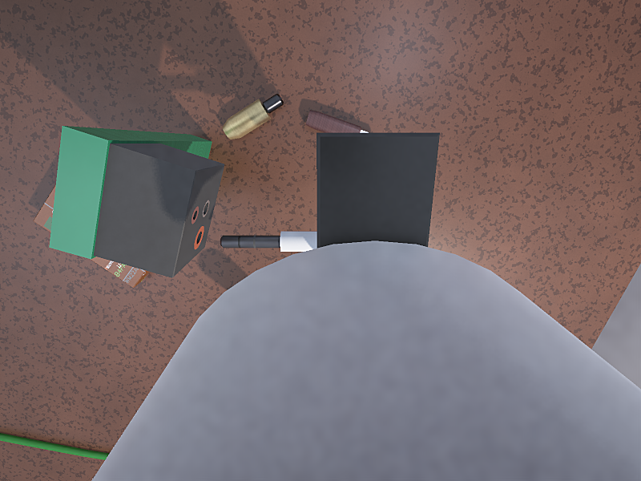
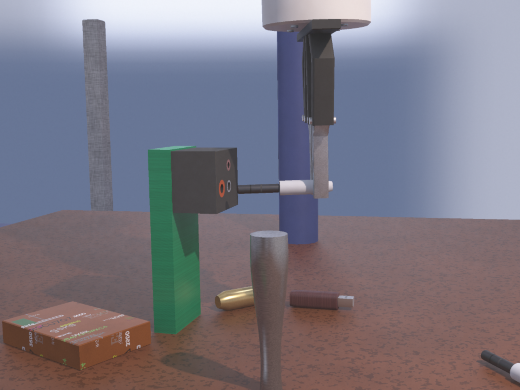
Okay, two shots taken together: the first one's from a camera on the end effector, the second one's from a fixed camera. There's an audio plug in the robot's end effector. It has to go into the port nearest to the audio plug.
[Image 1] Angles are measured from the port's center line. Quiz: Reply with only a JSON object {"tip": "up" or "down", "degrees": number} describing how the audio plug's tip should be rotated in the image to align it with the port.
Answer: {"tip": "up", "degrees": 16.5}
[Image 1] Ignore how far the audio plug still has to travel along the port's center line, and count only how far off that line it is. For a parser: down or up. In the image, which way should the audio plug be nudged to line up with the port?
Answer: down
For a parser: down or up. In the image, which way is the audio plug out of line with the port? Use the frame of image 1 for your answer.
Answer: up
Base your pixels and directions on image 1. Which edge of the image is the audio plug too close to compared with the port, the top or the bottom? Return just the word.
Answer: top
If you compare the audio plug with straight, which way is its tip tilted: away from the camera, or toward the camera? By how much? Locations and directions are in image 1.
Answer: Away from the camera, 7.4 degrees
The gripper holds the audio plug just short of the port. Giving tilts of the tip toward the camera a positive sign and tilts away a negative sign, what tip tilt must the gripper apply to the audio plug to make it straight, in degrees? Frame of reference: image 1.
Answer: +7.4°
